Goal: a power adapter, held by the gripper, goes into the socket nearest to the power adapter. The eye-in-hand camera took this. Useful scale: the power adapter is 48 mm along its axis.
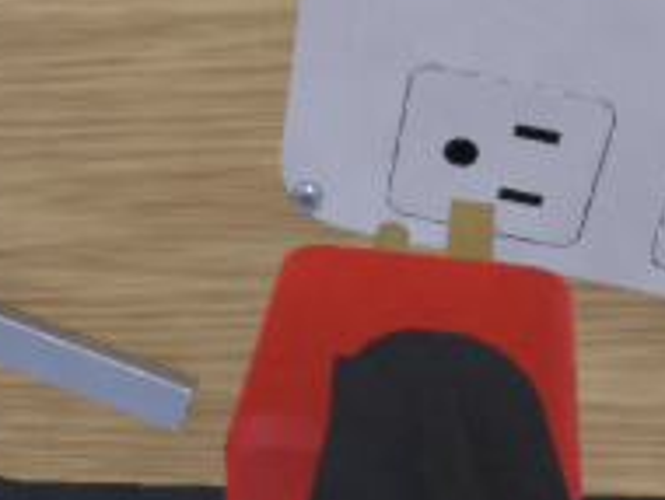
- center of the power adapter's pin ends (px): [433, 236]
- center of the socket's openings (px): [497, 159]
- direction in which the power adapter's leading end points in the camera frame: [0.10, -0.44, 0.89]
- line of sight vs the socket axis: 36.2 degrees
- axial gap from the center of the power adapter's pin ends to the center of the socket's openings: 2.2 cm
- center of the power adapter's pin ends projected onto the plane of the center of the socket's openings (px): [449, 146]
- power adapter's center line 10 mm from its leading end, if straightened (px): [425, 285]

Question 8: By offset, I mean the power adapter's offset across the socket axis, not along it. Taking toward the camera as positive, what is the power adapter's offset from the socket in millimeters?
1 mm

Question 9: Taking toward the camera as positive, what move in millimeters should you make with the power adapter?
-1 mm

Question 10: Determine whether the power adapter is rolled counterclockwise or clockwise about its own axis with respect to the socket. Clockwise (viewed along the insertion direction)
counterclockwise

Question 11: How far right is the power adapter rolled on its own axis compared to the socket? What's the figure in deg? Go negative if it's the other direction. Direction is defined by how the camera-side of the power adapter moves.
-6.4

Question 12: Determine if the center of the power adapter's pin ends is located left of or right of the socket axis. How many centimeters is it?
0.8 cm left

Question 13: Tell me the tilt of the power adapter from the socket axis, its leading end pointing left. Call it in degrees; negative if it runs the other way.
1.5
